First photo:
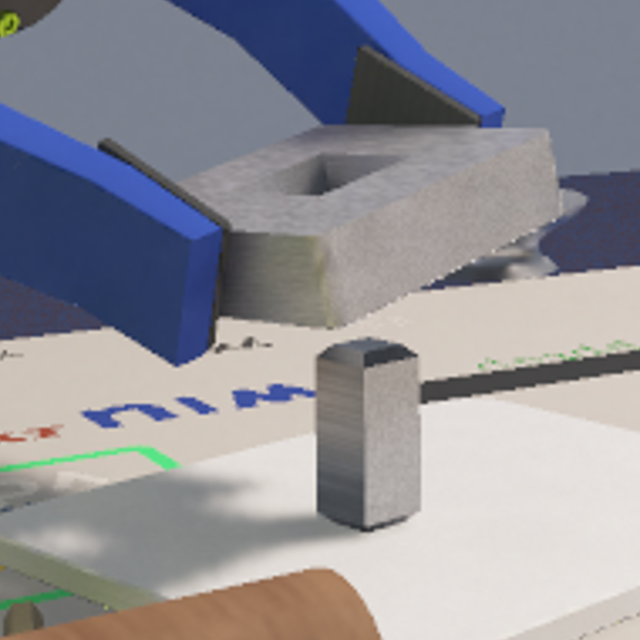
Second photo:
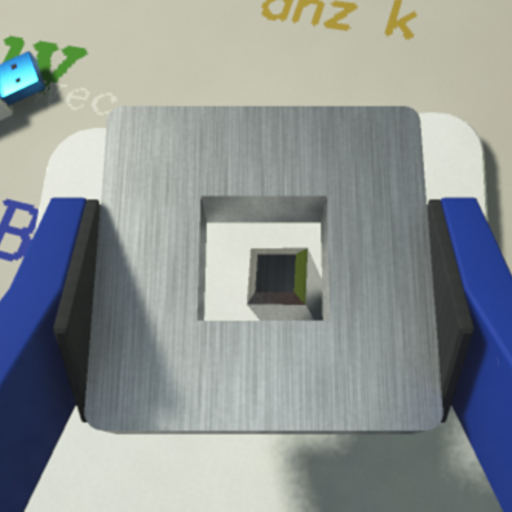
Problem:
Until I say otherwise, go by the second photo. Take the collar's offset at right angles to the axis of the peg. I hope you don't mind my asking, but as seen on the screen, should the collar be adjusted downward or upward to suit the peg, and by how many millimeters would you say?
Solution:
Upward, 5.3 mm

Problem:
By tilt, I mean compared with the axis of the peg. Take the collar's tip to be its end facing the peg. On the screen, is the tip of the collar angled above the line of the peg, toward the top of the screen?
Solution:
Yes

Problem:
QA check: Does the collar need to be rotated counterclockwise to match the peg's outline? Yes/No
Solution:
No

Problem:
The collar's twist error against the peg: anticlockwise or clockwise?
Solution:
The twist error is anticlockwise.

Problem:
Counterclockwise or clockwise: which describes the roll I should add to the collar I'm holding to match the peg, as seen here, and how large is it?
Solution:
Clockwise, 3°.

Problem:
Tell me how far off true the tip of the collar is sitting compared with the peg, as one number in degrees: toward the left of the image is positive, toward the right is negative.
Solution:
12°
